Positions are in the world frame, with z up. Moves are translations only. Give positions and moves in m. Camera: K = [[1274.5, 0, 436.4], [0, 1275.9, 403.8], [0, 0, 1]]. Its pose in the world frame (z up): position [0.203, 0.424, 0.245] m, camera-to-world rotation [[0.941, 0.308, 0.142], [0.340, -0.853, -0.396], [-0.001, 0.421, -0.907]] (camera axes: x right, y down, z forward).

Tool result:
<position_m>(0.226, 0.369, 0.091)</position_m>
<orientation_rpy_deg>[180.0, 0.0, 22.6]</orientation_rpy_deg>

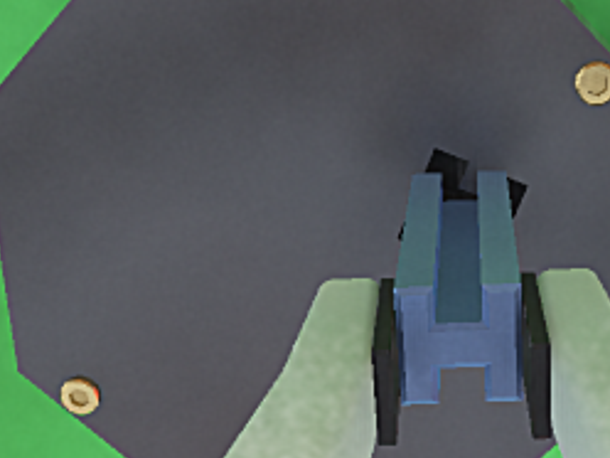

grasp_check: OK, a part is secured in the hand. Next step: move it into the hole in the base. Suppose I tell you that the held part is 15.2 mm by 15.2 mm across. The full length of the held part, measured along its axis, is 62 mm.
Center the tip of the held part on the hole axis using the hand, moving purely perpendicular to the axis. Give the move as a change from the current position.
(0.000, 0.001, 0.000)
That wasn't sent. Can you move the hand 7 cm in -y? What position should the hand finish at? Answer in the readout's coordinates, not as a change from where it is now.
(0.226, 0.299, 0.091)
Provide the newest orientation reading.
[180.0, 0.0, 22.6]
